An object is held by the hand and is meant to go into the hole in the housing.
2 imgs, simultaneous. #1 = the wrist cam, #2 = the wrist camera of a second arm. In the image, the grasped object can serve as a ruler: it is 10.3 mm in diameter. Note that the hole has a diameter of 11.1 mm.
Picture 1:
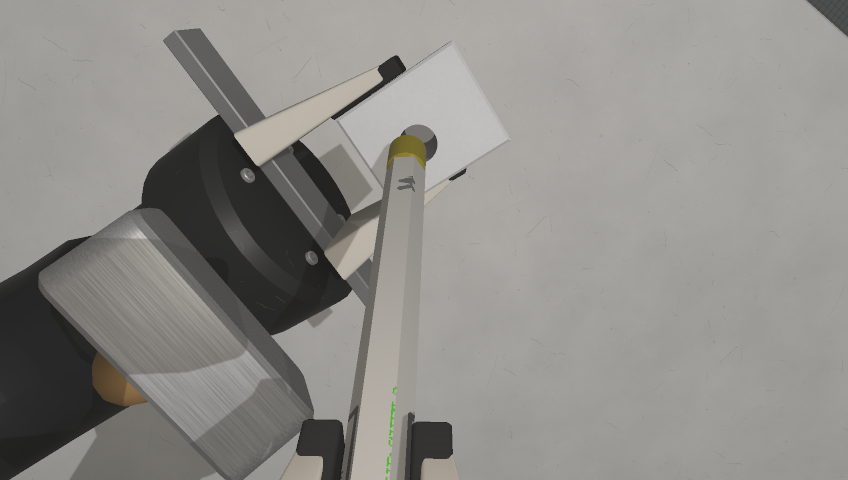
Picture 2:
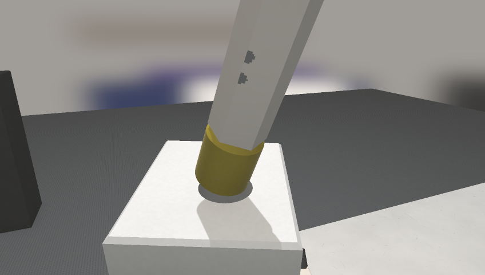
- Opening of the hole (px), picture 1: x=417, y=144
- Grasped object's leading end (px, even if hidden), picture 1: x=407, y=150
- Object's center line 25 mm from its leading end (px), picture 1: x=402, y=201
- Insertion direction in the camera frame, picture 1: [0.01, -0.33, 0.94]
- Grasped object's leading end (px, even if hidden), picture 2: x=220, y=178
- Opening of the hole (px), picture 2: x=225, y=186
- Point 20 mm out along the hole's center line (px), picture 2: x=224, y=90
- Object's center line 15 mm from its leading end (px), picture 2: x=243, y=113
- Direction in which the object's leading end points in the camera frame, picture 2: [-0.28, 0.78, 0.56]
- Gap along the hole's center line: 3.6 mm
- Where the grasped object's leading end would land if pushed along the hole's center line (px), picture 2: x=221, y=194
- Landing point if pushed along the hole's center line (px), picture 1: x=408, y=147
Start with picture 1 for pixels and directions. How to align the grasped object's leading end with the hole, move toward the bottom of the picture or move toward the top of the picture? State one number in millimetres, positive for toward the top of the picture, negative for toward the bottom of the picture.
1.0
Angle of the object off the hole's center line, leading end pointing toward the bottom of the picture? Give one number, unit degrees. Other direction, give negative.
-19
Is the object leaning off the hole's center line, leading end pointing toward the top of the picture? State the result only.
Yes
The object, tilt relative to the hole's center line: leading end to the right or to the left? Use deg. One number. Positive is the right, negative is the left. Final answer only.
1
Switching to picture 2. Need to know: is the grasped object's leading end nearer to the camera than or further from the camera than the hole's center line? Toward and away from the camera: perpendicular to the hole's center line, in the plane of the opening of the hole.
Nearer
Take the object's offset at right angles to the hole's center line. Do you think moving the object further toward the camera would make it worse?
Yes
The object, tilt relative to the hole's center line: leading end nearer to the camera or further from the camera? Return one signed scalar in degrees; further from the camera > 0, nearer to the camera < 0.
13
